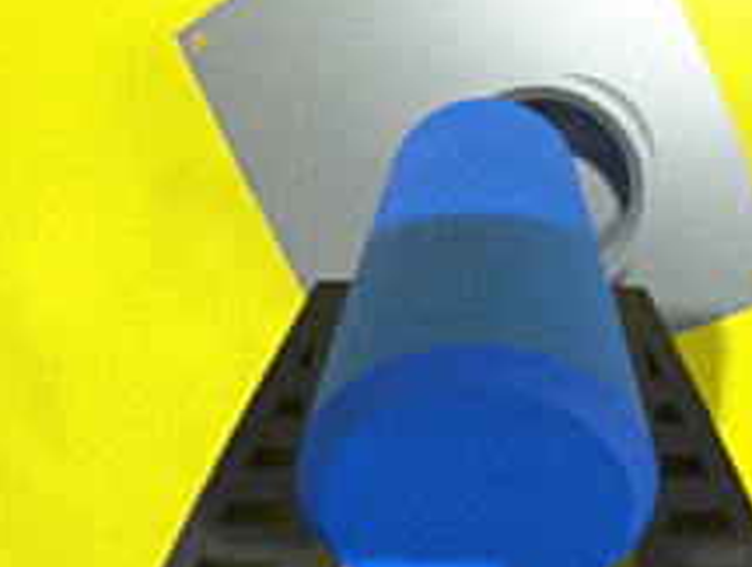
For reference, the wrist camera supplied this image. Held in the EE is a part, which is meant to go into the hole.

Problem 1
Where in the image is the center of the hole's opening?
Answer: (539, 189)
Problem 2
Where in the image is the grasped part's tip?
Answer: (483, 183)
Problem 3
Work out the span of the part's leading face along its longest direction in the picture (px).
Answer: 155 px
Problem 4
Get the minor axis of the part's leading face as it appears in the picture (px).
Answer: 143 px
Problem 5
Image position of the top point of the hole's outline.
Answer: (540, 98)
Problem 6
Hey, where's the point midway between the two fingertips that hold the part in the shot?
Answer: (481, 293)
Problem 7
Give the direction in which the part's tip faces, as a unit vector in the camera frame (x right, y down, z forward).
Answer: [0.01, -0.60, 0.80]
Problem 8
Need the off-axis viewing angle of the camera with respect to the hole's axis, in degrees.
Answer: 12°
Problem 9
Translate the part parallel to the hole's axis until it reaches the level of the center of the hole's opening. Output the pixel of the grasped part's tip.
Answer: (499, 173)
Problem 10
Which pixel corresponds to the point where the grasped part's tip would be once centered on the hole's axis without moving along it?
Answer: (527, 201)
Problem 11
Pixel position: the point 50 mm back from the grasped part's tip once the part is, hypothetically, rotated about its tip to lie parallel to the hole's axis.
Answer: (347, 275)
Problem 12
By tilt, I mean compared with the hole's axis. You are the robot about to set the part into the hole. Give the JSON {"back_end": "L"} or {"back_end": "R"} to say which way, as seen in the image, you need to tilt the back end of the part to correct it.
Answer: {"back_end": "L"}
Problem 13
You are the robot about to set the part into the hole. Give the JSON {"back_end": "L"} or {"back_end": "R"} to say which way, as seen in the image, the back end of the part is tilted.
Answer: {"back_end": "R"}
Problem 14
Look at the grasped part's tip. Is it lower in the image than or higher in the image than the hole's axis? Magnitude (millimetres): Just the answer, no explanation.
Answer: higher, 2.3 mm
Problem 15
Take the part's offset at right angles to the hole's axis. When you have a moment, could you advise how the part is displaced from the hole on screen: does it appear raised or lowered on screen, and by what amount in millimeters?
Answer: Raised, 2.3 mm
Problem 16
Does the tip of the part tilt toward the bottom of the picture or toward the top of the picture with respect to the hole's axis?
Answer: up
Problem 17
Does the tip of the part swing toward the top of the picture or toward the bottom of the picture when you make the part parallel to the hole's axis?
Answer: down
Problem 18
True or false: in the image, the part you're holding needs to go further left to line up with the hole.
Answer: False
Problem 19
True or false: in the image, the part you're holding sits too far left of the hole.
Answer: True
